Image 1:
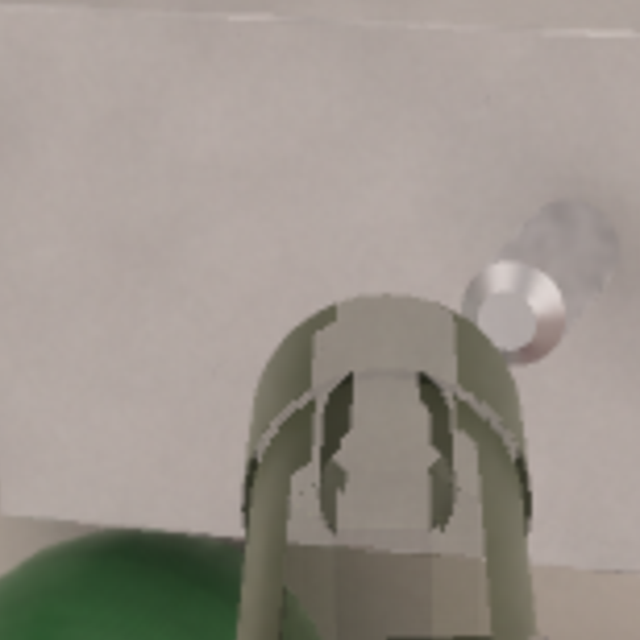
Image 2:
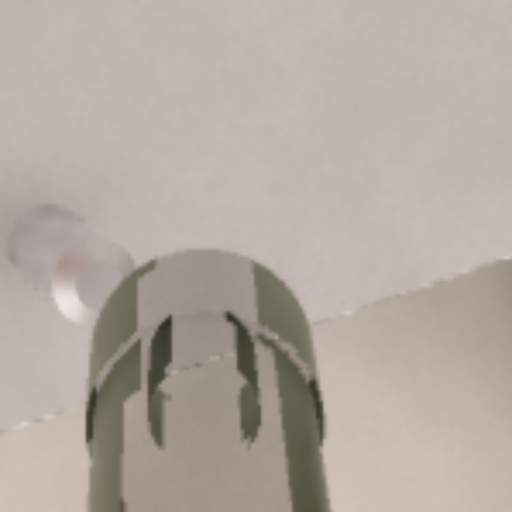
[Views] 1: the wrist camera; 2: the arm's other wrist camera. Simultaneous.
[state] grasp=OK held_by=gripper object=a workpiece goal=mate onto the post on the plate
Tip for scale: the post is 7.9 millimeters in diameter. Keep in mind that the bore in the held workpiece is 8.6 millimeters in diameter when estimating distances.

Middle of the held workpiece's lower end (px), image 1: [386, 423]
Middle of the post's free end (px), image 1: [507, 320]
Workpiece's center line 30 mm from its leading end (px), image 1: [387, 586]
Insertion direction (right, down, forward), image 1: [0.29, -0.44, 0.85]
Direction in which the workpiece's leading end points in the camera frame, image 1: [0.00, -0.44, 0.90]
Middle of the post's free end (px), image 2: [100, 286]
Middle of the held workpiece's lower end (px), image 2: [201, 356]
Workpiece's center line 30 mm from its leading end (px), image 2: [207, 494]
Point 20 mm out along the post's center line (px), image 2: [163, 334]
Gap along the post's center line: 26.1 mm
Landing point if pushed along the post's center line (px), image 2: [115, 290]
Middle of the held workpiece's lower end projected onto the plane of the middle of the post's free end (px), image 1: [490, 308]
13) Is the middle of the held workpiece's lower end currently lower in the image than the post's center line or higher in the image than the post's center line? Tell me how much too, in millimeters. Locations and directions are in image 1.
Higher, 0.8 mm
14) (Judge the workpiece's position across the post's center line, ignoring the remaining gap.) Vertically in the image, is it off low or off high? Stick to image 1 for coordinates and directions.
High
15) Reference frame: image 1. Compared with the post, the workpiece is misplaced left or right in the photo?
Left
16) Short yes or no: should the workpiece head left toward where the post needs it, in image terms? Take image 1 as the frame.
No
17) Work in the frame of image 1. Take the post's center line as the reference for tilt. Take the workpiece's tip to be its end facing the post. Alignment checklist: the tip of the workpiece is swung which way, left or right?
left
